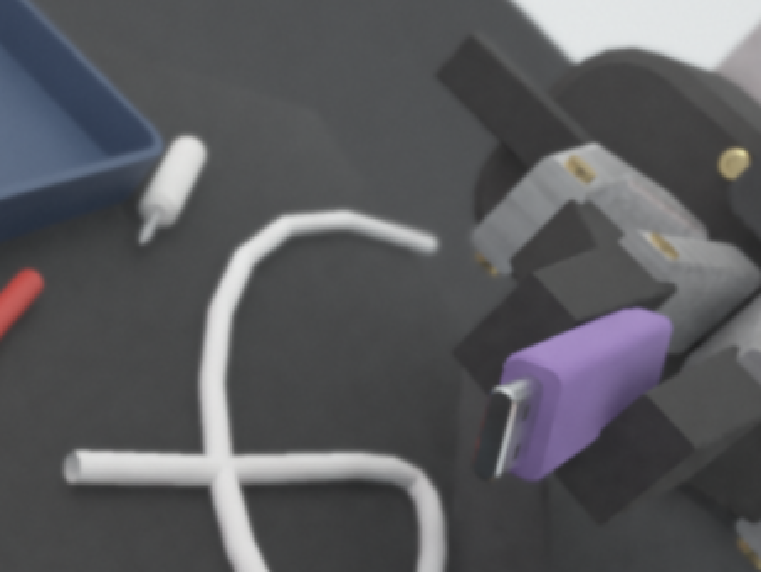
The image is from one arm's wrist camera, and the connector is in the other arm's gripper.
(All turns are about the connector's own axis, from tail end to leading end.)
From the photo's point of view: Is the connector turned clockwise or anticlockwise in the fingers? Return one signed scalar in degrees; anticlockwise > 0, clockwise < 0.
31
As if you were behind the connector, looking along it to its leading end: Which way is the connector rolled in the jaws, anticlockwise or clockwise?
Clockwise
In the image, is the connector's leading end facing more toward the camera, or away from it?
Toward
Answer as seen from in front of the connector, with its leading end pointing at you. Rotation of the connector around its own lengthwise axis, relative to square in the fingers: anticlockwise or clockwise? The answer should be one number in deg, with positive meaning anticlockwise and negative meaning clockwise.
31
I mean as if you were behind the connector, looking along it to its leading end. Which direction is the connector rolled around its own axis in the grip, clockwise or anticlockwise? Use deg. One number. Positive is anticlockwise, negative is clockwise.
-31
